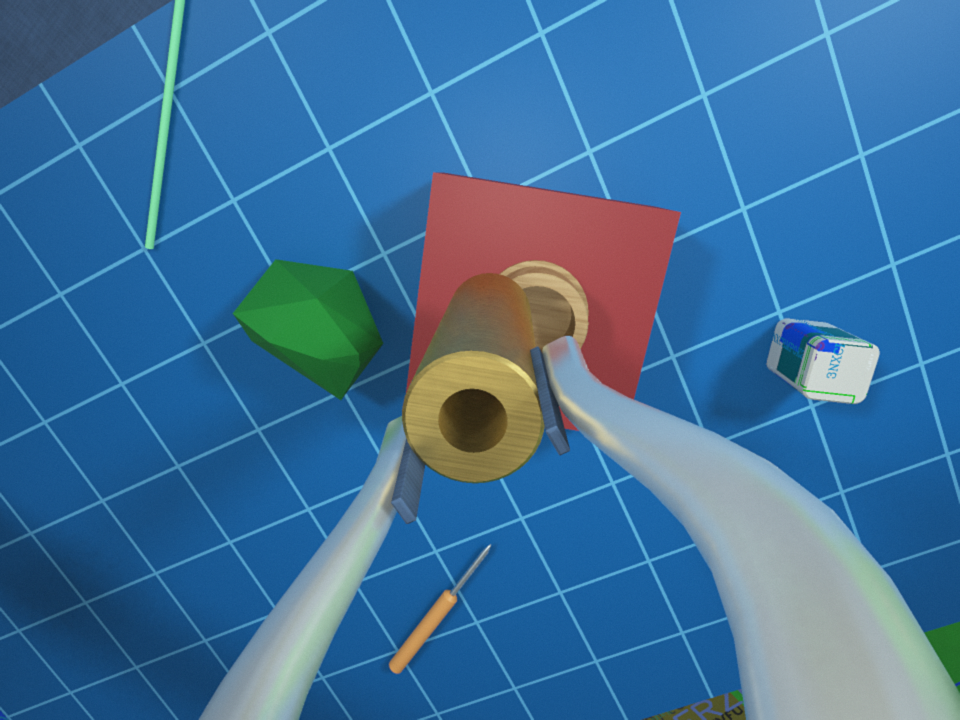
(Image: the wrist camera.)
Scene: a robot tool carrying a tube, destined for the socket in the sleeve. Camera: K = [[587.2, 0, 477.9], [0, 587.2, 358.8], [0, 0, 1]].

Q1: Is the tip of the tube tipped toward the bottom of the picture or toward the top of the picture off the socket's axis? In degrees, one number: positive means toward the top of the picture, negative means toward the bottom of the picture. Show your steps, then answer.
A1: Tip at (489, 313)
50 mm back along its center line: (483, 356)
If it were straight, that would be at (483, 356)
The difference has a component of 0.0 px toward the bottom of the picture
At about 3.66 px/mm, that's 0.0 / 3.66 = 0.0 mm
Its tail end leans asin(0.0 / 50) = 0° that way
Answer: 0

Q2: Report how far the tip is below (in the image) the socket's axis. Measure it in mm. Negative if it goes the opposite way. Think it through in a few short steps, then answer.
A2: Tip at (489, 313), socket at (536, 324)
Gap along the axis ≈ 11.7 mm
Pushed straight in, it lands at (490, 306)
Its miss has a component of 17.8 px toward the top of the picture
Scale that way ≈ 2.7 px/mm
Offset = 17.8 / 2.7 = 6.6 mm
Answer: -6.6

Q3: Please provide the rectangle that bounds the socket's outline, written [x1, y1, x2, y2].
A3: [497, 286, 575, 361]

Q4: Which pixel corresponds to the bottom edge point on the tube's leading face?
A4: (489, 352)

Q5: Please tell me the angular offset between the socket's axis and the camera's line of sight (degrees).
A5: 14

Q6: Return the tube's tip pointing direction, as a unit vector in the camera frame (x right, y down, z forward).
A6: [0.05, -0.30, 0.95]

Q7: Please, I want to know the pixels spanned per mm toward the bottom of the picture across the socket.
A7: 2.7
